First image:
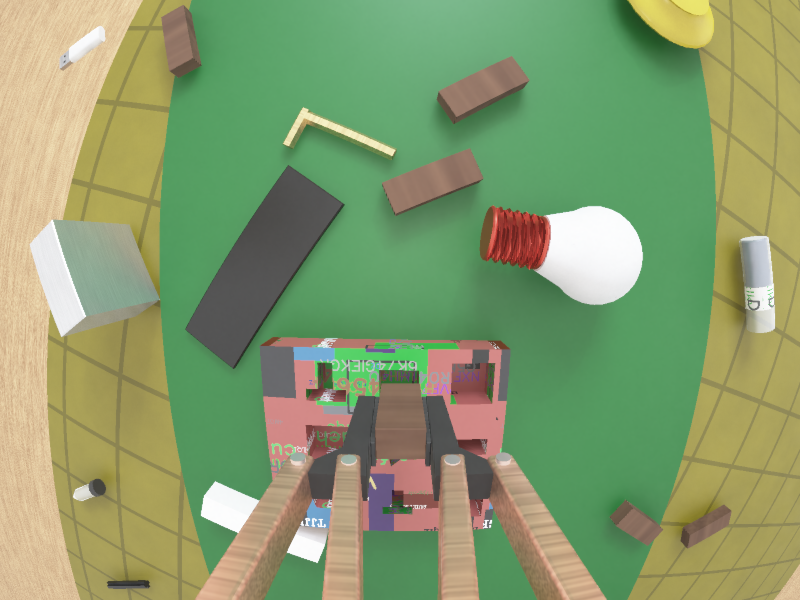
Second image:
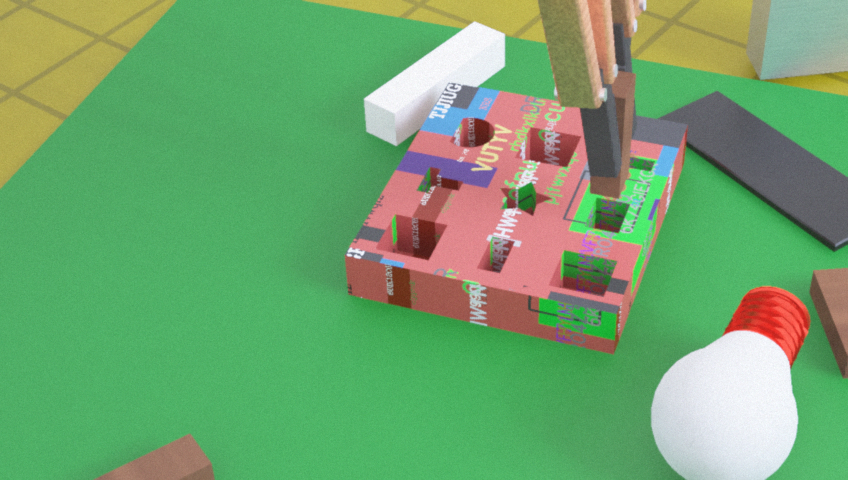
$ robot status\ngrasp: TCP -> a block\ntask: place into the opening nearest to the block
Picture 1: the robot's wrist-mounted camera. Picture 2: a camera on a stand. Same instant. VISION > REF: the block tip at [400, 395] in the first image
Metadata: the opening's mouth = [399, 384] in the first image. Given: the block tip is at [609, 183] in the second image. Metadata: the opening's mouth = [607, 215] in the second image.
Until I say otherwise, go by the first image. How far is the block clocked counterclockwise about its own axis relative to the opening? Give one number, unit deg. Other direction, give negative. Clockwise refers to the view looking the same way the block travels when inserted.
1
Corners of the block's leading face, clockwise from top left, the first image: [381, 383], [419, 383], [419, 407], [381, 407]
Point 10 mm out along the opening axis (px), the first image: [398, 391]
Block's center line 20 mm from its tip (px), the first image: [400, 413]
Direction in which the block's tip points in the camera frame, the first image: [0.00, -0.14, 0.99]
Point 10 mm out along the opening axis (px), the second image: [608, 195]
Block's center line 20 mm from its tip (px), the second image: [611, 141]
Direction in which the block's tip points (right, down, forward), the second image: [0.03, 0.76, 0.65]
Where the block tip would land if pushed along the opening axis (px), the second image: [607, 216]
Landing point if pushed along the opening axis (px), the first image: [400, 383]
